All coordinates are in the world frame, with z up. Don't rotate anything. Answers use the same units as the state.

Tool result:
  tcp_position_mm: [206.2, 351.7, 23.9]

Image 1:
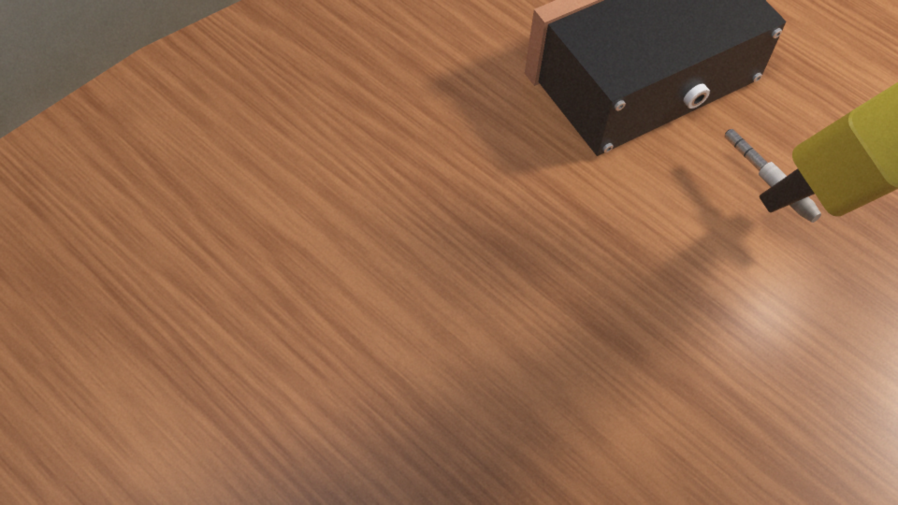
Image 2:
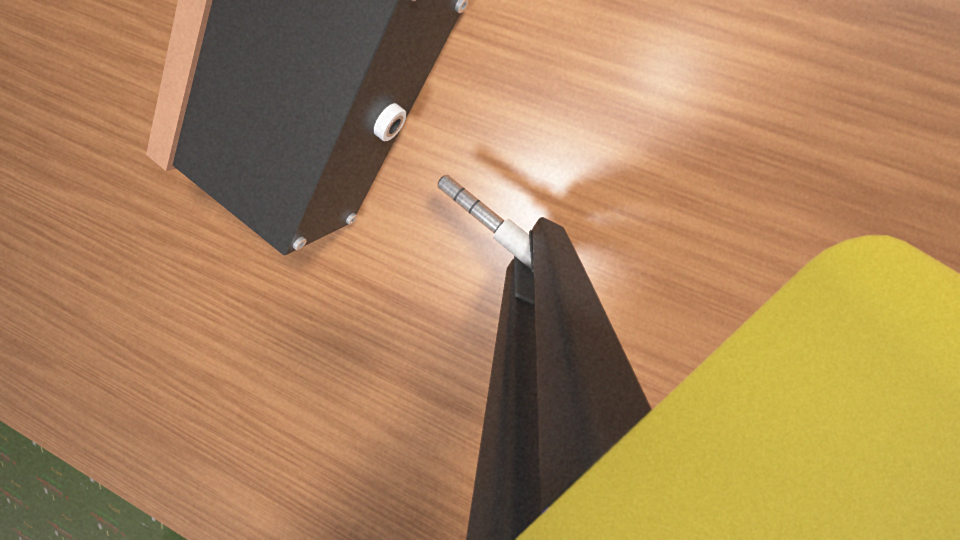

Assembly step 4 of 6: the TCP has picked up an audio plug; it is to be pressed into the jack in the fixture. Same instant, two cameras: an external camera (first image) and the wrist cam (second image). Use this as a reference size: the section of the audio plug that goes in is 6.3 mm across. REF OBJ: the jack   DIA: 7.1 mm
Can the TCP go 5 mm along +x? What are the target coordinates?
[211.2, 351.7, 23.9]
